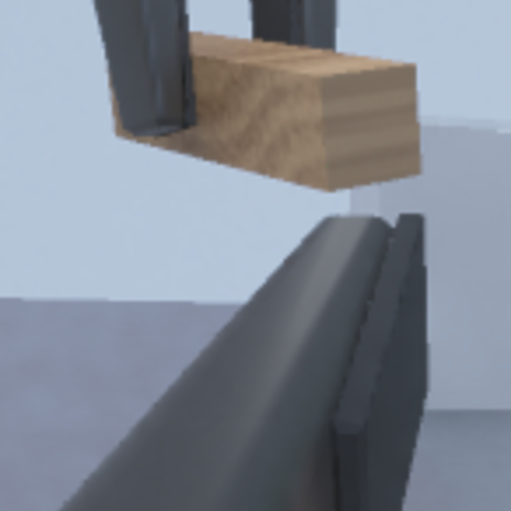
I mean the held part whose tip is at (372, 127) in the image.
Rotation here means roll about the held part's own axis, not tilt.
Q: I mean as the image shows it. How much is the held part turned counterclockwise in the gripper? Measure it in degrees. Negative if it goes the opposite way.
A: 9
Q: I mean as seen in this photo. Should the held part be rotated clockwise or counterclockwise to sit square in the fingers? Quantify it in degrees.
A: 9° clockwise
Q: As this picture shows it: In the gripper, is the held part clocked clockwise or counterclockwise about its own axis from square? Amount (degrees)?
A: 9° counterclockwise
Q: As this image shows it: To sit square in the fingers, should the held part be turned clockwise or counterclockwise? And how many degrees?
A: 9° clockwise
